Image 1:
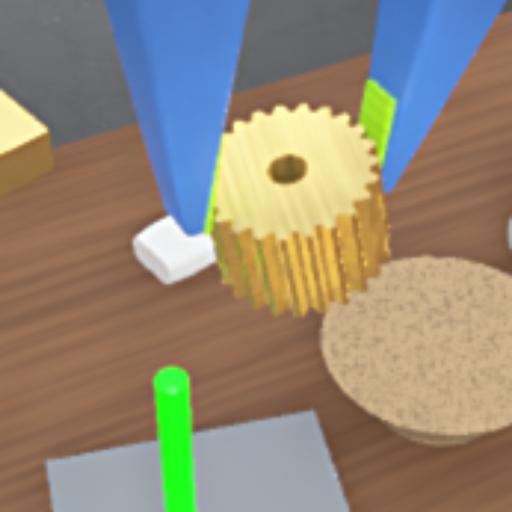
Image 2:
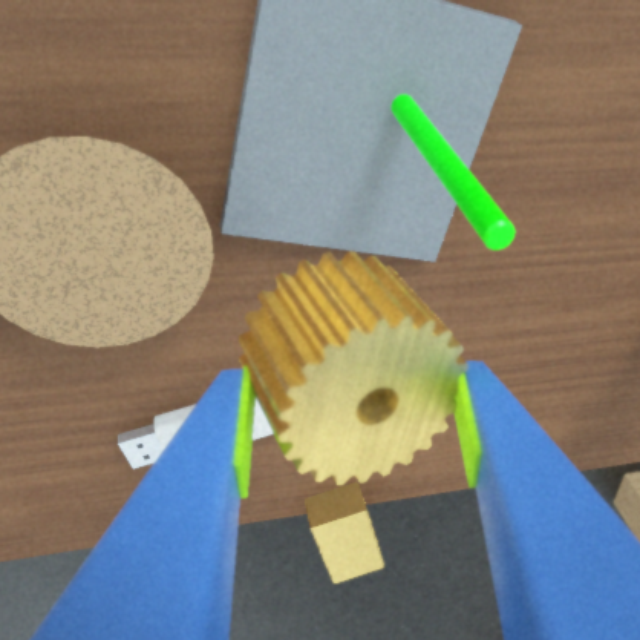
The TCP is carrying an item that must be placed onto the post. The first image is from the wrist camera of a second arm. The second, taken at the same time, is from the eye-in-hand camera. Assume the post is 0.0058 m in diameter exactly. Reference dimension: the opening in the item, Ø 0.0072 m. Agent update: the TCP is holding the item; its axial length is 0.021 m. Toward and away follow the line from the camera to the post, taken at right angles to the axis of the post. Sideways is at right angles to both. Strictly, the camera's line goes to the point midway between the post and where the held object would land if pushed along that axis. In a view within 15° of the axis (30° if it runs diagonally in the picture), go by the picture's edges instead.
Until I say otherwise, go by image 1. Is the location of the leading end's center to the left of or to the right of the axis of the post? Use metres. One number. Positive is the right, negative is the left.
0.0238
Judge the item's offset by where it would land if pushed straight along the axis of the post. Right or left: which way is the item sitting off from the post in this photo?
right
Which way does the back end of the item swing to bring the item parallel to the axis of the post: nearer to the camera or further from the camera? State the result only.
Further
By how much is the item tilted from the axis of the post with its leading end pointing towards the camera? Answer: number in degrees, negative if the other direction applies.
-6.5
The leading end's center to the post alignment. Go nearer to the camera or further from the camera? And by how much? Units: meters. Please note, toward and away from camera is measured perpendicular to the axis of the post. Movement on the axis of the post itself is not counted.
Nearer, 0.0254 m
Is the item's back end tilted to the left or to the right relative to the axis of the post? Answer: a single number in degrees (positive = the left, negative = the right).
8.5
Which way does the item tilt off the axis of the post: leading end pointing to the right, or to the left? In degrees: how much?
Right, 8.5°
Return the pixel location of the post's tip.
[171, 378]
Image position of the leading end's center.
[303, 247]
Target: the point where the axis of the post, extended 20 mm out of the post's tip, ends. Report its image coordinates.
[165, 294]
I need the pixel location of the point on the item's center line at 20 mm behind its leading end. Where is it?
[288, 172]
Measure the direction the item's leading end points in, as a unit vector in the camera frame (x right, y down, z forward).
[0.15, 0.68, 0.72]
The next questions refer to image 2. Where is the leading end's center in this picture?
[327, 334]
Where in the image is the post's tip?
[500, 237]
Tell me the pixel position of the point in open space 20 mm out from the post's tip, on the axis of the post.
[547, 299]
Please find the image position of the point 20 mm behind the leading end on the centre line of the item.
[375, 403]
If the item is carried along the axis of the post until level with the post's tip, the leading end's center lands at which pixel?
[321, 314]
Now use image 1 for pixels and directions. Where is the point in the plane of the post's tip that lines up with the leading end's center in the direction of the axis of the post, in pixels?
[302, 270]
